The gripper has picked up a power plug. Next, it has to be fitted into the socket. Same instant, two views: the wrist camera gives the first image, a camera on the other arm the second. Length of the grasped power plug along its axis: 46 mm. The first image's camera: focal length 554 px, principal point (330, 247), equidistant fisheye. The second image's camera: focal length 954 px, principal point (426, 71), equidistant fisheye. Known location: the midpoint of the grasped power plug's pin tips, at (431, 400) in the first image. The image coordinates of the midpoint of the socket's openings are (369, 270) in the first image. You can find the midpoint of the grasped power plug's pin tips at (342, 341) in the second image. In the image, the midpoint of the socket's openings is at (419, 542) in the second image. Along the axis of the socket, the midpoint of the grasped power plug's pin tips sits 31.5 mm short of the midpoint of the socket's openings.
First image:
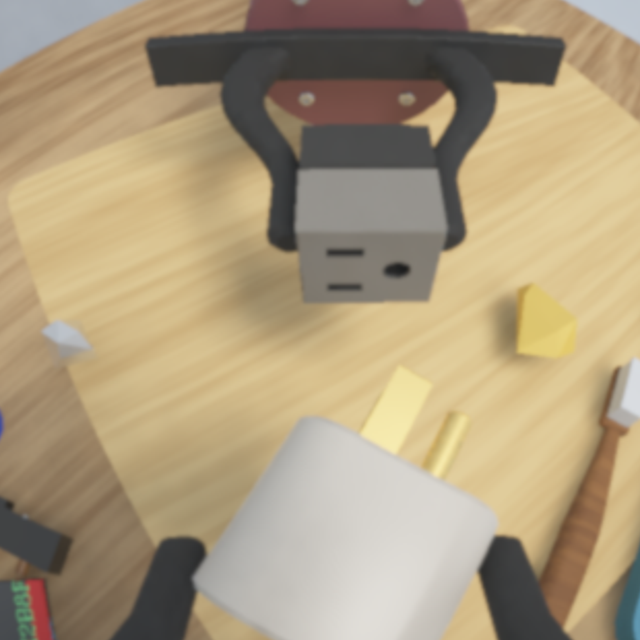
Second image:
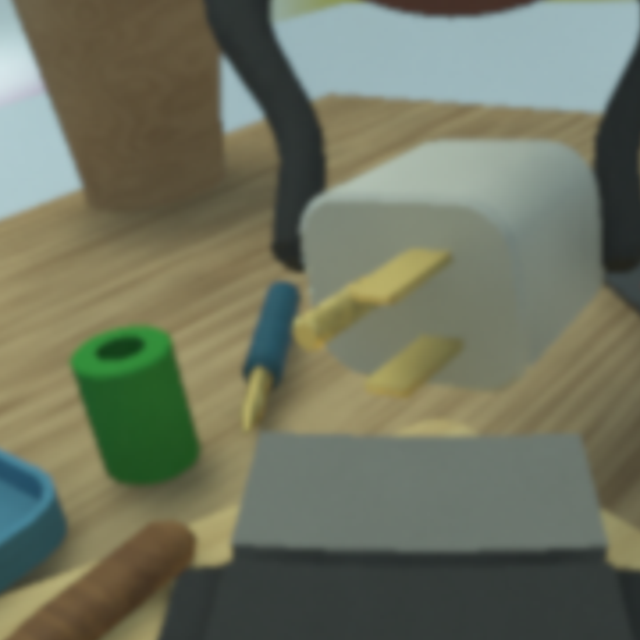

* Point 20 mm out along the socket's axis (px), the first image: (372, 357)
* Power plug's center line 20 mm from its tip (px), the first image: (378, 500)
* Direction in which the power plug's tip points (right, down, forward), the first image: [0.50, -0.70, 0.51]
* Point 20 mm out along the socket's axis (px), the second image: (420, 432)
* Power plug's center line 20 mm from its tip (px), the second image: (422, 283)
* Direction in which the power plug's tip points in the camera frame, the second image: [-0.49, 0.18, -0.85]
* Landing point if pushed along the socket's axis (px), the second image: (318, 495)
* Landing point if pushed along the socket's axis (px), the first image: (417, 254)

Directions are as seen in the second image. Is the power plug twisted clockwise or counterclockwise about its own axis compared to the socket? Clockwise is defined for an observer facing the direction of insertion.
Clockwise

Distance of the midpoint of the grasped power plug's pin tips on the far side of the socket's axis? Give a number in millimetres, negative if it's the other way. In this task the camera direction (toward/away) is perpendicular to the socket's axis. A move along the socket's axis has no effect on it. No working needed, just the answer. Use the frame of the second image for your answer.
-5.1
